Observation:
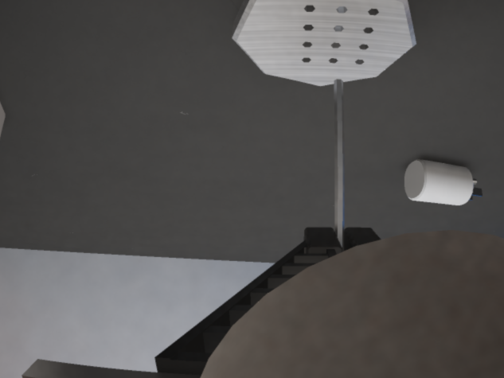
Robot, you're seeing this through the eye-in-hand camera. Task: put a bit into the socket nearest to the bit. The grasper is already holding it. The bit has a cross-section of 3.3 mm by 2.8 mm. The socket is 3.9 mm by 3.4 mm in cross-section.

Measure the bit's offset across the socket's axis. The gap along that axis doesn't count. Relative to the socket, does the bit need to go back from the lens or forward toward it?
Back from the lens, 1.4 mm.
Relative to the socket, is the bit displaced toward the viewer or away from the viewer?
Toward the viewer
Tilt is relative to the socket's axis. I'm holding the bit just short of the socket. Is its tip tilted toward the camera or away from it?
Toward the camera.
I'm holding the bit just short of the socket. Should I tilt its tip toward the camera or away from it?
Away from the camera.
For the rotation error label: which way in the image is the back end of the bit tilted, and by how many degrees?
Left, 2°
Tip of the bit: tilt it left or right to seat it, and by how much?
Left by 2°
